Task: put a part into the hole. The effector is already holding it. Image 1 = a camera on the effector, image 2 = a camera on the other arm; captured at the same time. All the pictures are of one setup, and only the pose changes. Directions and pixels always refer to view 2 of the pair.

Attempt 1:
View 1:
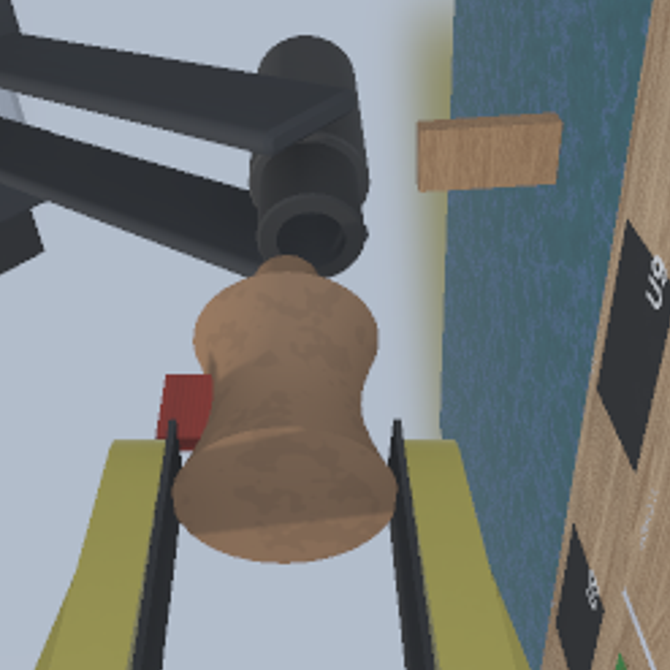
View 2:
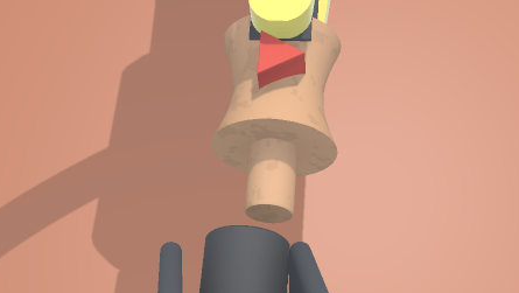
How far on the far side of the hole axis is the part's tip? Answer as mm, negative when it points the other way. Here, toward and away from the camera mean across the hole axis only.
-3.3

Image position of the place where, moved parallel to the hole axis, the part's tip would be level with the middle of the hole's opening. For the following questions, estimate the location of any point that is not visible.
[267, 234]

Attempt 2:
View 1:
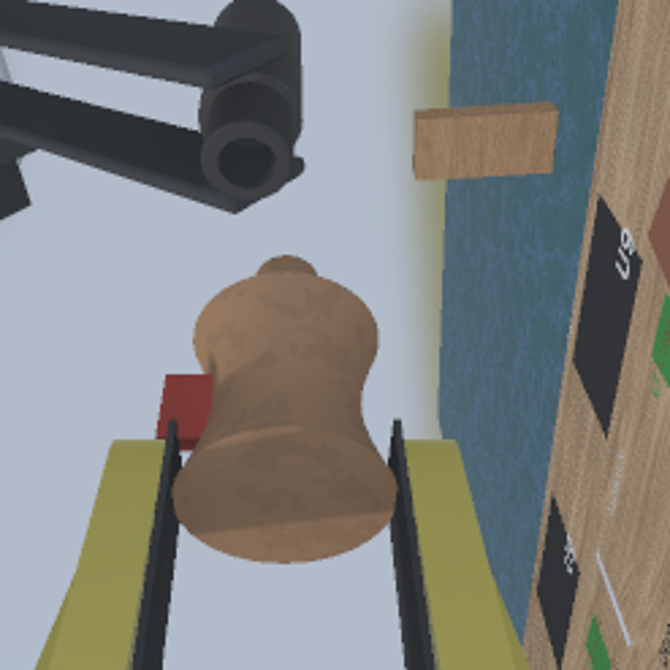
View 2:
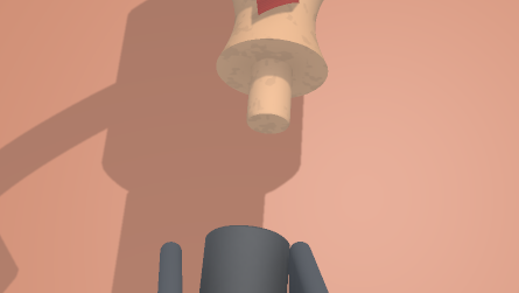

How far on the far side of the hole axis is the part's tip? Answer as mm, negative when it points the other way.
5.7

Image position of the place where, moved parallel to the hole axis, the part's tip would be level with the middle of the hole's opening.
[257, 254]
